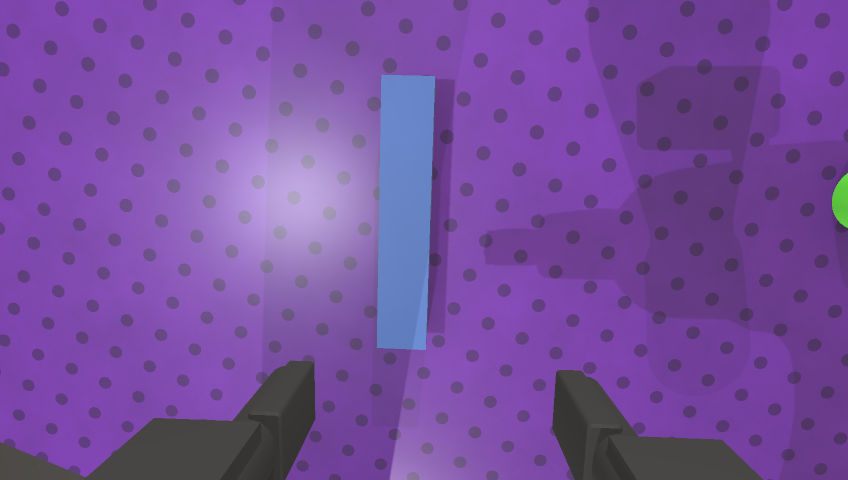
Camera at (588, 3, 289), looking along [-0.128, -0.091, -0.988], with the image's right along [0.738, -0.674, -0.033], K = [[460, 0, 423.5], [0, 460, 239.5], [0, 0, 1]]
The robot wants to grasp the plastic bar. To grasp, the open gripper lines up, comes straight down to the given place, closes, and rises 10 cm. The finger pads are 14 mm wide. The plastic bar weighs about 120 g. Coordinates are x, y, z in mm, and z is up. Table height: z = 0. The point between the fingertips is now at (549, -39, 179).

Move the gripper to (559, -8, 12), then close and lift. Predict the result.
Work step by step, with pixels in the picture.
Open fingertips: (365, 214) and (466, 216)
Their height above the table: 12 mm
Way in: clear.
The fingers overlap it by 18 mm from their tips.
Width at the pads: 29 mm
Once gripped, the pads press on it head-on.
Weight: about 120 g
Center of mass: (406, 215), 1 mm horizontally from the middle of where it's gripped
The pads can hold that.
Answer: It's held firmly, and lifts cleanly.

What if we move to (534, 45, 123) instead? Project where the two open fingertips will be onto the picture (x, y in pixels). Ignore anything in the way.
(167, 180) and (334, 184)

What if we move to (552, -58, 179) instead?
(374, 435) and (611, 444)

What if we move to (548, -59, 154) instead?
(377, 399) and (572, 406)

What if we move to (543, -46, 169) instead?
(325, 404) and (543, 412)
